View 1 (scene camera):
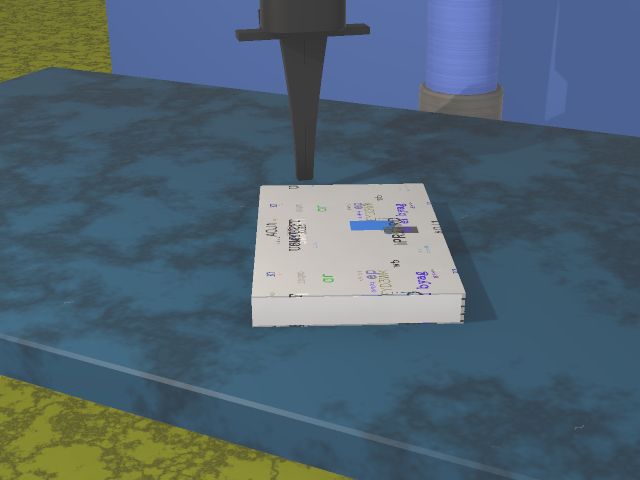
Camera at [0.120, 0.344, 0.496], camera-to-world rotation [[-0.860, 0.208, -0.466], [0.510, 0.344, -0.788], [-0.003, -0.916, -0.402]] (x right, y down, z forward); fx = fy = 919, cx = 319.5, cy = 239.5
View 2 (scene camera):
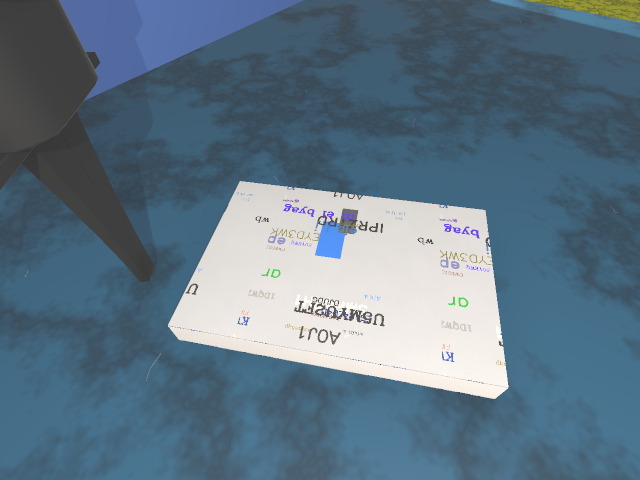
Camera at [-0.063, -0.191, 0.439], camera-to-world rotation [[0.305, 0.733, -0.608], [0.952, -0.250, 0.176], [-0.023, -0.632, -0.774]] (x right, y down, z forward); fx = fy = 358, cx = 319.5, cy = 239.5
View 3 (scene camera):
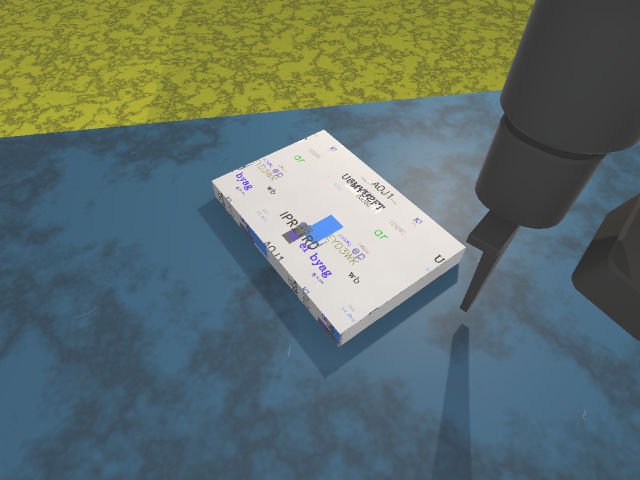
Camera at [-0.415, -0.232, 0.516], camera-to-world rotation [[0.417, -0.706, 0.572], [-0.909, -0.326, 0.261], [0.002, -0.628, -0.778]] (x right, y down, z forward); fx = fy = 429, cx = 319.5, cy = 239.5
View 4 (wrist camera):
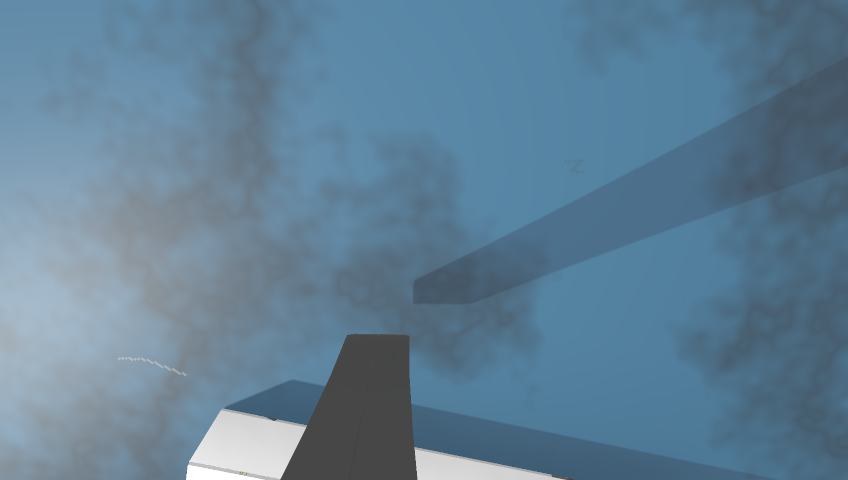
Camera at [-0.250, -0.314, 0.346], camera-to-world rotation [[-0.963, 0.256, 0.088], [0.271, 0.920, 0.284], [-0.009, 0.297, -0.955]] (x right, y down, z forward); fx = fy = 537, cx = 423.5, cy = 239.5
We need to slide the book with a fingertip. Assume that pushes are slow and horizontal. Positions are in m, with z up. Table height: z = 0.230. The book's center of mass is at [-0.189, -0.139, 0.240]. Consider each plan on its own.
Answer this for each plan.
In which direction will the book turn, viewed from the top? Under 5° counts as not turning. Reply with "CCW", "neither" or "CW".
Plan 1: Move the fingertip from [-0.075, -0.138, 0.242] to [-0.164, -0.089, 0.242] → CCW
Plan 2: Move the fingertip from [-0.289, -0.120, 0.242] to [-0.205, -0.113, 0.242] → CW
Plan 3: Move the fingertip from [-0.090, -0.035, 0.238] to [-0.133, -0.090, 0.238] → neither
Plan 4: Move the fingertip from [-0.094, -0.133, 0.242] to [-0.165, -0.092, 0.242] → CCW
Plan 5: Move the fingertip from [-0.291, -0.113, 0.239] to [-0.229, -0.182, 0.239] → CCW
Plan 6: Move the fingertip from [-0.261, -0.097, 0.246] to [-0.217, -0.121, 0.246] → neither
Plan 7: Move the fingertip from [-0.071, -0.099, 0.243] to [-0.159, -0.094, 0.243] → CCW
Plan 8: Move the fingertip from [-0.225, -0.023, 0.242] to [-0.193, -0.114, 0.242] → CW
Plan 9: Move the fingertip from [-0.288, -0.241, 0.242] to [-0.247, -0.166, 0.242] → CW
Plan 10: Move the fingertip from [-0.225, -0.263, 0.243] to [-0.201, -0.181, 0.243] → neither
